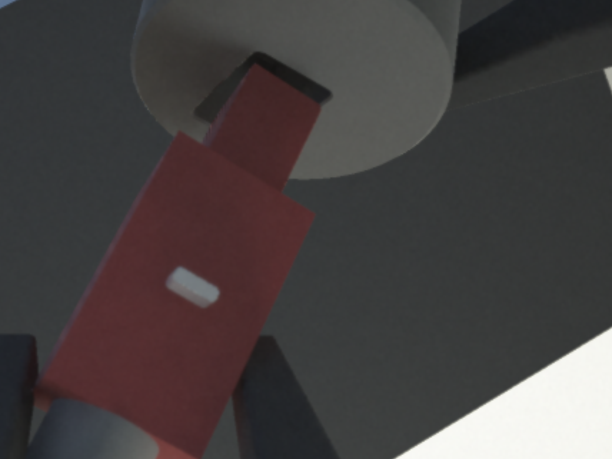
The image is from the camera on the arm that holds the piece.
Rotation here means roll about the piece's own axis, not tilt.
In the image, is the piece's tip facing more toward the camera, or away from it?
Away

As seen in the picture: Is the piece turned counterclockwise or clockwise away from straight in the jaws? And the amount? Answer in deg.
Clockwise, 15 deg

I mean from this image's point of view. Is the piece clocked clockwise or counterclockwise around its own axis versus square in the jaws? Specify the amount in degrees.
Clockwise, 15 deg

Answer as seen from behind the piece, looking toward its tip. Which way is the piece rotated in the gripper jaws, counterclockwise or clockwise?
Clockwise

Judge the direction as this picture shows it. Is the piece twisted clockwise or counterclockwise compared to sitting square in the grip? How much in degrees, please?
Clockwise, 15 deg
